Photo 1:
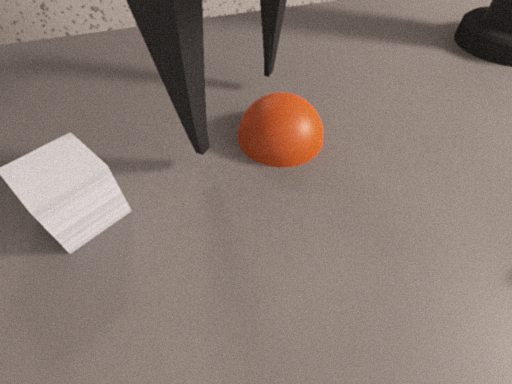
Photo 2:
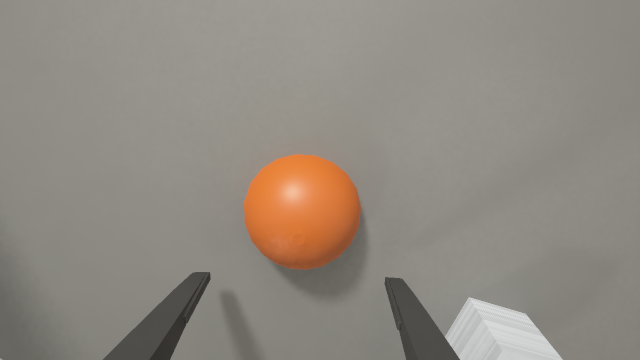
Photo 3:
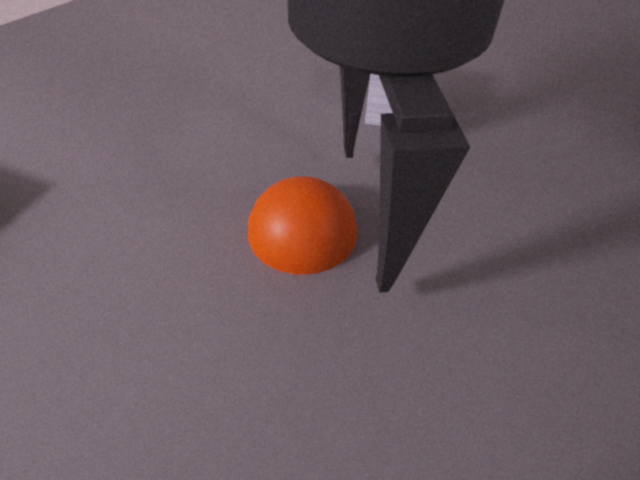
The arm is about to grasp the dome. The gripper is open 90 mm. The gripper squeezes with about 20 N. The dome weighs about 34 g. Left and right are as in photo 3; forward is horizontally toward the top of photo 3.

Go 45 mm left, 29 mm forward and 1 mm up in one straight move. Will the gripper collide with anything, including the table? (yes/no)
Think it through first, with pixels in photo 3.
Path of the gripper's tip: [362, 211] to [282, 172]
Height above the table: 14 mm to 15 mm
After 34 mm, a finger hits the dome at [315, 247].
Answer: yes
